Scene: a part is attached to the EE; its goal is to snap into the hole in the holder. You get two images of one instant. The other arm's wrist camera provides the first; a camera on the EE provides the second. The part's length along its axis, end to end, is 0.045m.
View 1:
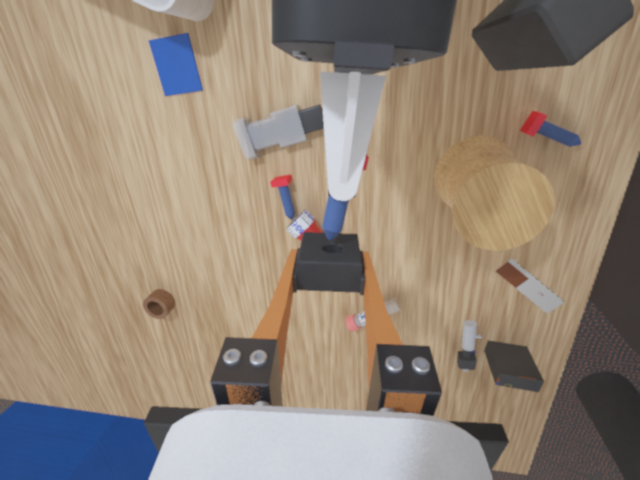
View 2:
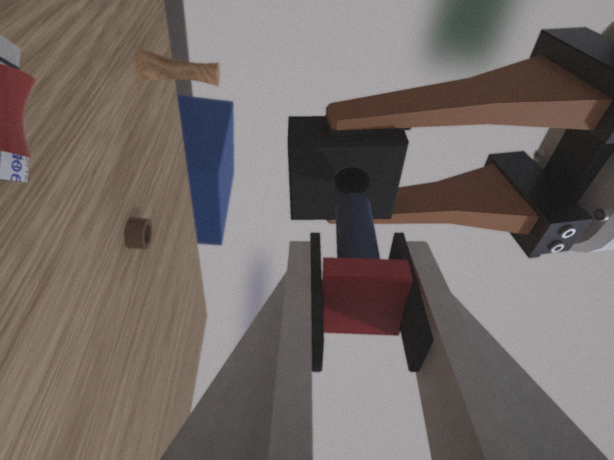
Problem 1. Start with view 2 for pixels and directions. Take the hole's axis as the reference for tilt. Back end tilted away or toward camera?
toward
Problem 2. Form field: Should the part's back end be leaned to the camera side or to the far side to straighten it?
The back end should be leaned 9.9° to the far side.
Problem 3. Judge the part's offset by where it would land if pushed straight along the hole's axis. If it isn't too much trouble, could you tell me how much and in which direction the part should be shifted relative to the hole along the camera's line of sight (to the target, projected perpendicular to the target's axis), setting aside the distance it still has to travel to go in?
1.7 mm toward the camera
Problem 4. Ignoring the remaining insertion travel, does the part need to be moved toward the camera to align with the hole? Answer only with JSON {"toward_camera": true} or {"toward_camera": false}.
{"toward_camera": true}
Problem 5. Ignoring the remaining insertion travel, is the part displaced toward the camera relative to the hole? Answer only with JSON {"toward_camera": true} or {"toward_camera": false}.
{"toward_camera": false}
